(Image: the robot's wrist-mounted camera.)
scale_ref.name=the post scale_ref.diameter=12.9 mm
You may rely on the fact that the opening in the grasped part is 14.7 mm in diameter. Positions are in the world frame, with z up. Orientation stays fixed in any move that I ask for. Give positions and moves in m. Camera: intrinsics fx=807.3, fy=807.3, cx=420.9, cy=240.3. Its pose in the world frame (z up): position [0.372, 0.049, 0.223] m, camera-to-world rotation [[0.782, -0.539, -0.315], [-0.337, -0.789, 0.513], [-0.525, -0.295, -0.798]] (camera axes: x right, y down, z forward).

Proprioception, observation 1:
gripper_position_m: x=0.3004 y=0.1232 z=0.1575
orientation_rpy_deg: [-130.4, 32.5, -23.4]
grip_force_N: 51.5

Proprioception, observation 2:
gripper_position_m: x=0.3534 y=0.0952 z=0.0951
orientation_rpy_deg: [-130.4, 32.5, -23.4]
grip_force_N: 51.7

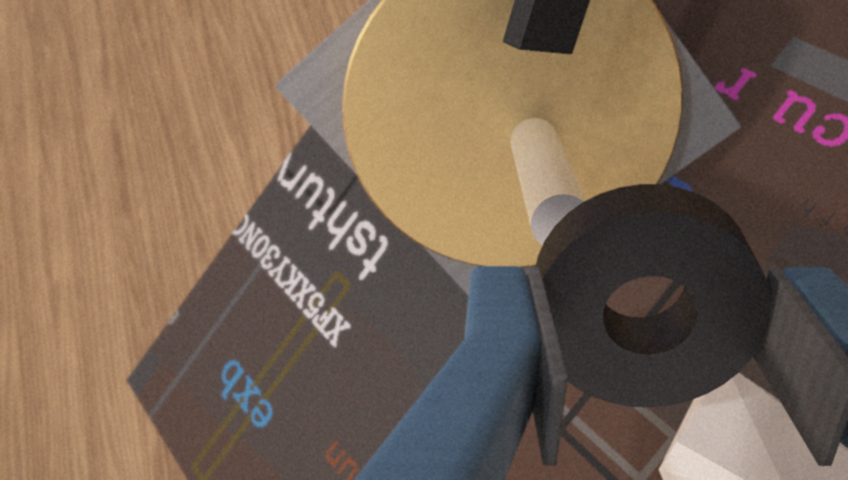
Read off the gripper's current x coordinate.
0.3534 m
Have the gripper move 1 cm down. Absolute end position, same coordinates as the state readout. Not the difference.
x=0.3534 y=0.0952 z=0.0851
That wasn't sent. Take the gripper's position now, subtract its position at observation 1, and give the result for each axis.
x=0.0530 y=-0.0280 z=-0.0624
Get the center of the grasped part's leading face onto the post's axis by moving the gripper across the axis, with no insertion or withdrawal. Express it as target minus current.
x=-0.0092 y=0.0015 z=0.0026
